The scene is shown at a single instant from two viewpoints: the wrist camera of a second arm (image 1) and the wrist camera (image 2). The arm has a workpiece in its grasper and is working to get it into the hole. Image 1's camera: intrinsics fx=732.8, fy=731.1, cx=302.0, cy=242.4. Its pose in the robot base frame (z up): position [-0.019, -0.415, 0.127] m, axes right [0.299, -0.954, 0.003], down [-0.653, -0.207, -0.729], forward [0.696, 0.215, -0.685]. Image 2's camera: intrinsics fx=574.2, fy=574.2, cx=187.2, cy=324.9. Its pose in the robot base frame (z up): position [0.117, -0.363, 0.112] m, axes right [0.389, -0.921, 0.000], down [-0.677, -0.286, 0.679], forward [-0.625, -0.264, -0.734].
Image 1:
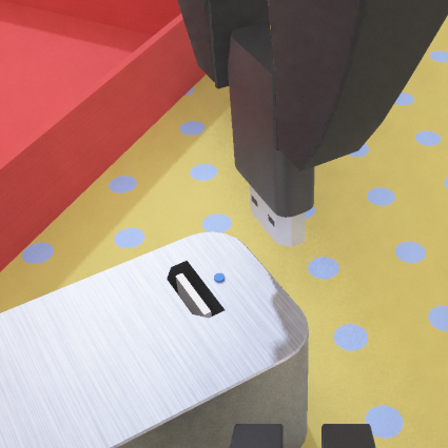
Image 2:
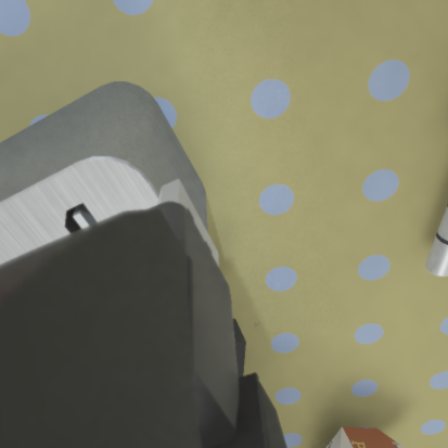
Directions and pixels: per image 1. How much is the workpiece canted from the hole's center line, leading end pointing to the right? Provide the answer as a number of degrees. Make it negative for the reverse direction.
0
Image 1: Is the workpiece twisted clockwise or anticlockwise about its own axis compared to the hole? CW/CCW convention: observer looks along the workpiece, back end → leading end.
clockwise
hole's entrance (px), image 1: [192, 290]
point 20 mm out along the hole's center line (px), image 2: [78, 323]
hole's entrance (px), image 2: [95, 243]
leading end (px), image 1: [274, 224]
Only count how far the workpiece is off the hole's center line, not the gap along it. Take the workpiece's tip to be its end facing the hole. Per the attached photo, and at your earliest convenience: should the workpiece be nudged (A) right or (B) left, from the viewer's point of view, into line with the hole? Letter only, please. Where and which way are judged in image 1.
B
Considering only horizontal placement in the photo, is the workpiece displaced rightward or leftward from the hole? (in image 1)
It's displaced rightward.
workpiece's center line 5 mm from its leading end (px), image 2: [185, 240]
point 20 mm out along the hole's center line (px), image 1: [179, 204]
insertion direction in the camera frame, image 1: [0.00, 0.73, 0.68]
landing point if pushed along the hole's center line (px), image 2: [186, 198]
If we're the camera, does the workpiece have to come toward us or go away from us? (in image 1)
toward us
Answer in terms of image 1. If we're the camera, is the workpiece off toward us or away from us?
away from us
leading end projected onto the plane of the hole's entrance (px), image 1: [275, 251]
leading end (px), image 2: [185, 221]
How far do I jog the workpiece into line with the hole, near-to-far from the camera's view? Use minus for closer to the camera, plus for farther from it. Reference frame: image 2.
+11 mm
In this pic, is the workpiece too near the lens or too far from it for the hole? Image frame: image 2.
Too near
